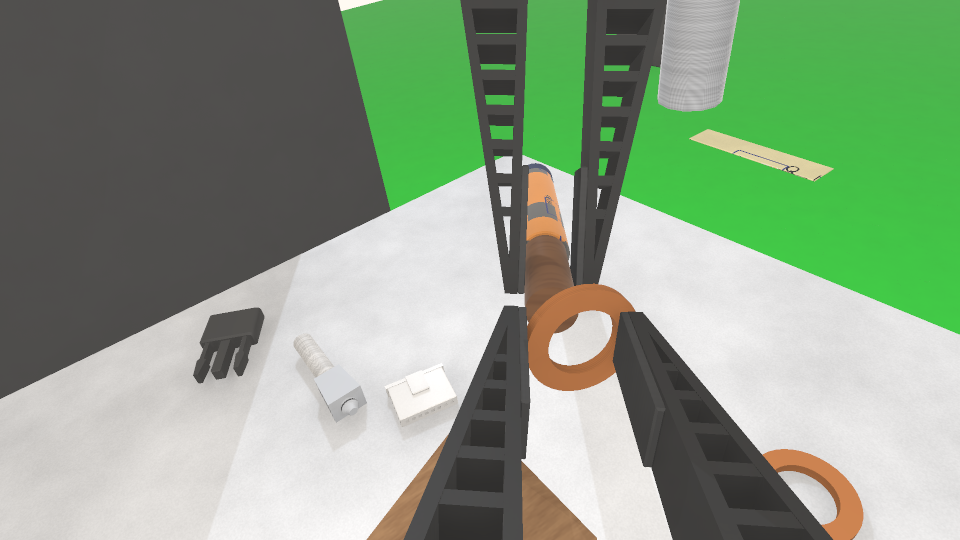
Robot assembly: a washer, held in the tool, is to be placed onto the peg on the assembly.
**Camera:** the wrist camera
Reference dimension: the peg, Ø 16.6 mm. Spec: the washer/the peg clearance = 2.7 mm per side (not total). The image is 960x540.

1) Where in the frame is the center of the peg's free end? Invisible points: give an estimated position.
(551, 310)

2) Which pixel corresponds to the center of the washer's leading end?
(578, 335)

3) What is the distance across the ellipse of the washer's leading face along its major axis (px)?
118 px

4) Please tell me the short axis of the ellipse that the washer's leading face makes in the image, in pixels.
89 px

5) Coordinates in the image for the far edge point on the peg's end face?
(555, 333)

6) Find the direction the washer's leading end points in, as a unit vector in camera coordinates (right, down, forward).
[-0.24, -0.44, 0.87]

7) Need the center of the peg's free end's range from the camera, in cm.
16.2 cm

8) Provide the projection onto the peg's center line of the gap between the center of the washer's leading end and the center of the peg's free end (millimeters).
7.6 mm

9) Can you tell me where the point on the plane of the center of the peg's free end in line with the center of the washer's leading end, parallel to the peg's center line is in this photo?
(575, 321)

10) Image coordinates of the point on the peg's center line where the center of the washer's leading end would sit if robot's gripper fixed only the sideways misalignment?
(553, 323)

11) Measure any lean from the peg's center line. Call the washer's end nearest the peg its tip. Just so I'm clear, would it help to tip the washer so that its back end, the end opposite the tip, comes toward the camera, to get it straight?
Yes

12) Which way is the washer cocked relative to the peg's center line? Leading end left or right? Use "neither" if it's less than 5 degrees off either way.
Left

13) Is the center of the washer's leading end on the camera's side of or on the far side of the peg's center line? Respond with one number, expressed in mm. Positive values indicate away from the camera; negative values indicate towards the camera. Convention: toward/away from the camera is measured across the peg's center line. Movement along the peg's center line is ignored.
5.1
